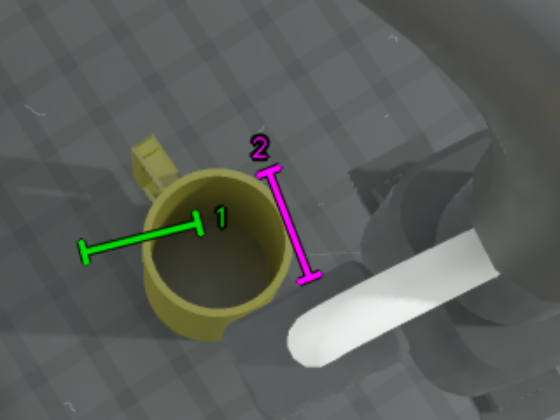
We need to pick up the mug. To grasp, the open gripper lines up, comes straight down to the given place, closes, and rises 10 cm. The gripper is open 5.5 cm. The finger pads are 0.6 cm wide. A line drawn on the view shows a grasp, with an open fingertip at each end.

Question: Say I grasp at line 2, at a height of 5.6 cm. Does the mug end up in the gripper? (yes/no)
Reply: no
